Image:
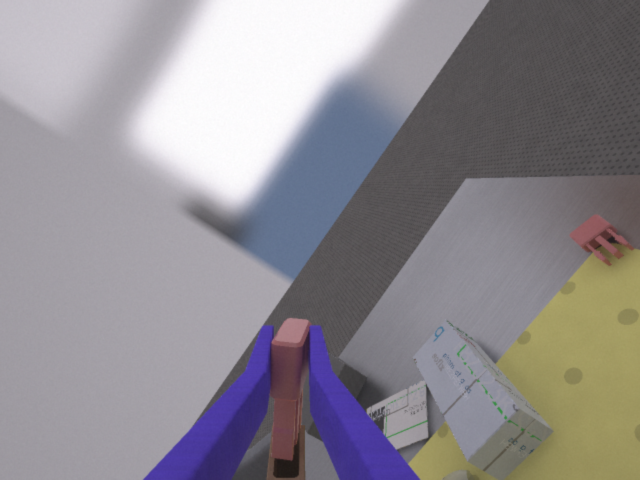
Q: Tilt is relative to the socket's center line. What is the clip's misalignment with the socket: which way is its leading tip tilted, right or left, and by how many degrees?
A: Left, 3 degrees
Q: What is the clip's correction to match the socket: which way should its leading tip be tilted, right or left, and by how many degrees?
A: Right, 3 degrees
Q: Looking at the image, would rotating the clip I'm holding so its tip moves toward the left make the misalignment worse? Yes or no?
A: Yes
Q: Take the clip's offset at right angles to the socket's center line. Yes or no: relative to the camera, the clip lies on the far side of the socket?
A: Yes
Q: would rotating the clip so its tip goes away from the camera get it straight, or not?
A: yes
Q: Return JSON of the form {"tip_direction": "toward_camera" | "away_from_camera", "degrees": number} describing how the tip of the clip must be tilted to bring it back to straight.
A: {"tip_direction": "away_from_camera", "degrees": 7}
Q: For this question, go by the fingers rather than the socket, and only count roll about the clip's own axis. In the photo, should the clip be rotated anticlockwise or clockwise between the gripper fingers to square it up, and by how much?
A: It should be rotated 9° anticlockwise between the fingers.
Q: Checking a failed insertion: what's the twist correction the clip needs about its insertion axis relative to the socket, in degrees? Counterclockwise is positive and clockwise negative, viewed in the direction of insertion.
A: 10°
